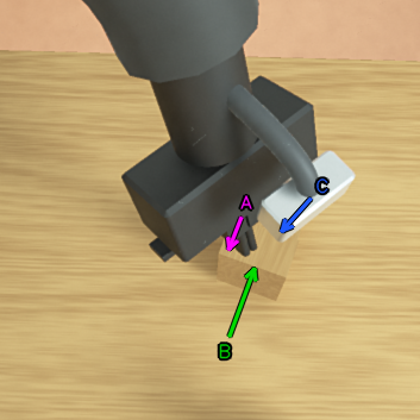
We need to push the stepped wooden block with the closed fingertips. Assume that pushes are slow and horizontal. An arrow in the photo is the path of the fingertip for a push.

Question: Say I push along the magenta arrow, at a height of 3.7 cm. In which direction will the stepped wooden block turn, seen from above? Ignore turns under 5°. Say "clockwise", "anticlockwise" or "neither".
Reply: anticlockwise
